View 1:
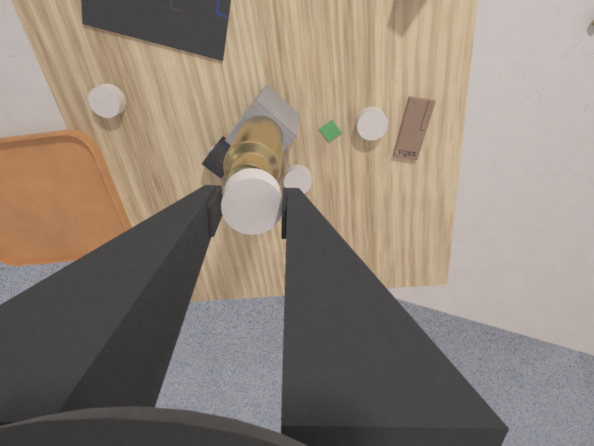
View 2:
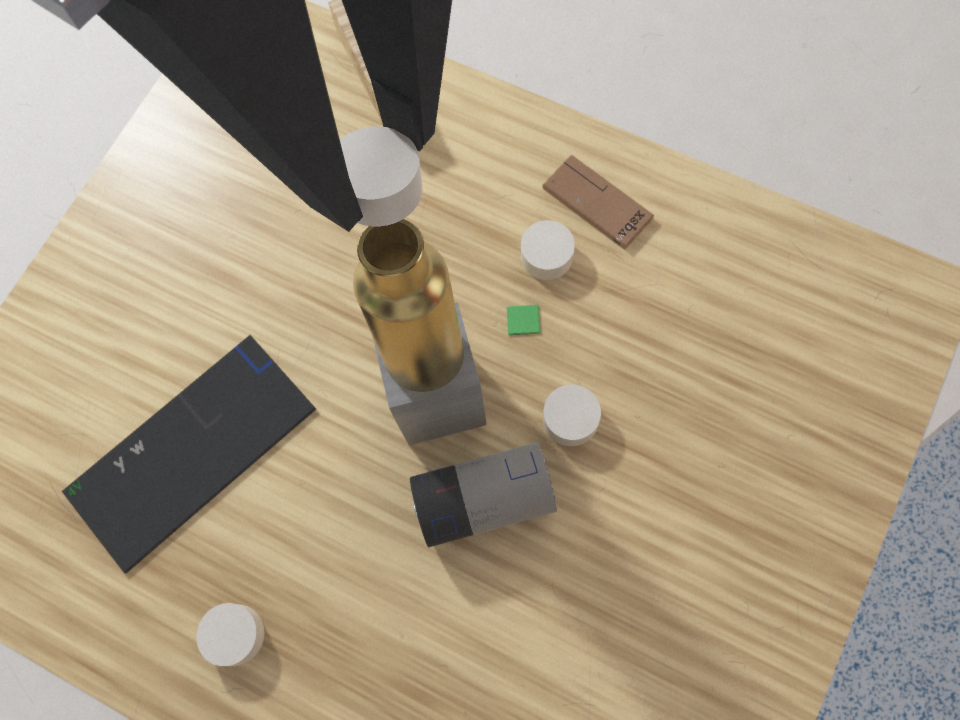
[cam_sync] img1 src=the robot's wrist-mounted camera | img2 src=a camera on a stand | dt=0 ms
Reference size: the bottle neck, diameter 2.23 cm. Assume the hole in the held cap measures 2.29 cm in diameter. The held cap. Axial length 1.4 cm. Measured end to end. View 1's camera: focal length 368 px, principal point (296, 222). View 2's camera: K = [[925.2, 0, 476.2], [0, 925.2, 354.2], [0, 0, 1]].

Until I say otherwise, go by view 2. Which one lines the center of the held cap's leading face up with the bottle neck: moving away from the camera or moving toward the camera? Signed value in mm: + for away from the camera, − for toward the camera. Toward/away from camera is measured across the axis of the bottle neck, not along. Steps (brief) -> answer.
View 2: leading end at (378, 190), bottle neck at (390, 245)
View 1: leading end at (252, 195), bottle neck at (247, 183)
Let g be the gap along the axis, d the offset away from view 2's camera, and s the offset to the right in view 2
s ≈ 1.7 mm
In view 2 it looks 17.0 mm out along the axis: 0.5 g + 0.87 d = 17.0
In view 1 it looks 4.6 mm out along the axis: 0.38 g - 0.87 d + 0.32 s = 4.6
Solving: g = 23.9 mm, d = 5.8 mm
Final answer: -5.8
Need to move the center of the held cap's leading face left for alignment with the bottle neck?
Yes
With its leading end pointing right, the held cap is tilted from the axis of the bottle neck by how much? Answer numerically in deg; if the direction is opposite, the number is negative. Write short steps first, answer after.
Leading end at (378, 190)
10 mm back along its center line: (374, 170)
If it were straight, that would be at (373, 172)
The difference has a component of 2.2 px right
At about 3.37 px/mm, that's 2.2 / 3.37 = 0.7 mm
Its rear end leans asin(0.7 / 10) = 4° that way, so its leading end points left
Final answer: -4
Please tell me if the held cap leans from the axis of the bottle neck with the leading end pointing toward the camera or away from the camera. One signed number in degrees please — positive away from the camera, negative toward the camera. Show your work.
Leading end at (378, 190)
10 mm back along its center line: (374, 170)
If it were straight, that would be at (373, 172)
The difference has a component of 2.0 px away from the camera
At about 2.83 px/mm, that's 2.0 / 2.83 = 0.7 mm
Its rear end leans asin(0.7 / 10) = 4° that way, so its leading end points toward the camera
Final answer: -4
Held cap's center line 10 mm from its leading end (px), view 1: (252, 204)
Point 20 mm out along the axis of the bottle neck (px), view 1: (243, 198)
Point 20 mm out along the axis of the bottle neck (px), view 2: (380, 214)
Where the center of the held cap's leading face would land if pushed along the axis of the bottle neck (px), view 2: (390, 229)
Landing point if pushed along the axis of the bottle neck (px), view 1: (256, 177)
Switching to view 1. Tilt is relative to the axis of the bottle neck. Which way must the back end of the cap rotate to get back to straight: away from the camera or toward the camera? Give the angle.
Away from the camera, 2°
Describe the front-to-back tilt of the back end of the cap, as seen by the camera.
Leaning toward the camera
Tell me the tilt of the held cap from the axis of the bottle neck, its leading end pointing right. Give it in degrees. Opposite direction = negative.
-5
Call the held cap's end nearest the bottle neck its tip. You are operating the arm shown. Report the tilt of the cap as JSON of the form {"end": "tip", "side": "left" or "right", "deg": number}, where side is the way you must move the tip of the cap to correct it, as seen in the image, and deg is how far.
{"end": "tip", "side": "right", "deg": 5}
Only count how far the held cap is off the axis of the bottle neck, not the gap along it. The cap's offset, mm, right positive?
3.7 mm
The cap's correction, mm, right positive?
-3.7 mm
